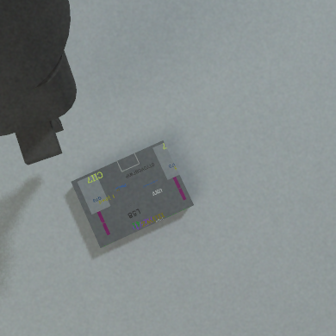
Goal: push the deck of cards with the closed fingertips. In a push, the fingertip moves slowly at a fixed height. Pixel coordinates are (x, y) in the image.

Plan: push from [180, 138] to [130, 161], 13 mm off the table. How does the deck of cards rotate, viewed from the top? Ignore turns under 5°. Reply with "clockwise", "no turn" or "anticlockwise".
anticlockwise
